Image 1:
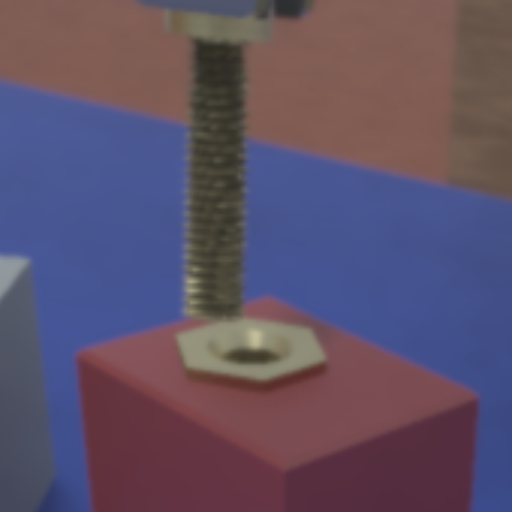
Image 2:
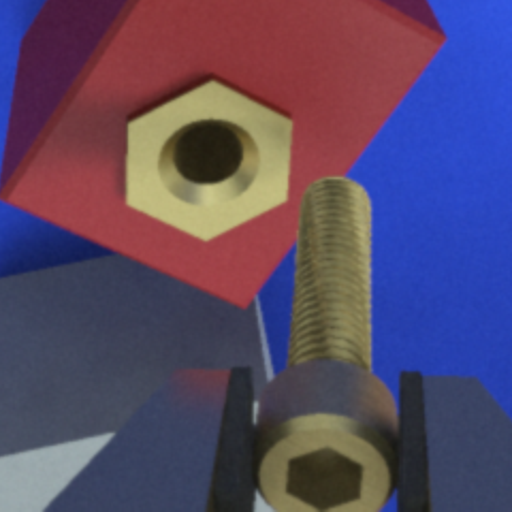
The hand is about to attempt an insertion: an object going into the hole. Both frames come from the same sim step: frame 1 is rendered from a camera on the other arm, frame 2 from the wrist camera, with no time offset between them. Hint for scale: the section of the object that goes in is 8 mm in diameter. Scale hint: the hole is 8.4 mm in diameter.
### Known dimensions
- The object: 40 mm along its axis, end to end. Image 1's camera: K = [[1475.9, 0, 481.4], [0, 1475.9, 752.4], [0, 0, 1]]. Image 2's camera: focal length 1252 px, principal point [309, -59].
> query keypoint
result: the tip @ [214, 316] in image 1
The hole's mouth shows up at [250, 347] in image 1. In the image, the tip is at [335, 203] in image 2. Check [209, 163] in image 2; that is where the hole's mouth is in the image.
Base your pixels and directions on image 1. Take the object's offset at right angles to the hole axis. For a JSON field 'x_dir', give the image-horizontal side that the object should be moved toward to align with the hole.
right
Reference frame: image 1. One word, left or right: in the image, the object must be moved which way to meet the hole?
right
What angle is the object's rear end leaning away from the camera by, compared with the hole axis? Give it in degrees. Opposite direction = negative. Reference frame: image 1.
10
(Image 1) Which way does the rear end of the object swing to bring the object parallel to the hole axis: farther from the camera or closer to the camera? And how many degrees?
10° closer
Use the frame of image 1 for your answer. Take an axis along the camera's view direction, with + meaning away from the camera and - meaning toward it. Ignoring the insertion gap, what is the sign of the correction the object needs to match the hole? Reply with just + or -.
+
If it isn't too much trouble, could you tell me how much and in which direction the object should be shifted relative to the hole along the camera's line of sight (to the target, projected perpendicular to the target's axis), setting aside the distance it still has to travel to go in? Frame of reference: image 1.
13 mm away from the camera
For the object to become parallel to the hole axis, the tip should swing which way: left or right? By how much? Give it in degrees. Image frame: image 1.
3° right
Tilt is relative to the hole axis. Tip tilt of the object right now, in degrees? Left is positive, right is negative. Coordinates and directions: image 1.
+3°
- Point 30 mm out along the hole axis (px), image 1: [244, 119]
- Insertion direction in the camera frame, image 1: [-0.07, 0.79, 0.61]
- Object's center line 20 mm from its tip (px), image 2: [330, 322]
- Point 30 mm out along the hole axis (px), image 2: [230, 335]
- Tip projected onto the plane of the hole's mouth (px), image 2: [322, 158]
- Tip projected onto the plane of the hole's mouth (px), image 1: [217, 385]
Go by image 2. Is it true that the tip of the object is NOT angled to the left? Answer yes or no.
yes
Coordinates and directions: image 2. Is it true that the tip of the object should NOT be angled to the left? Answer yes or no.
no
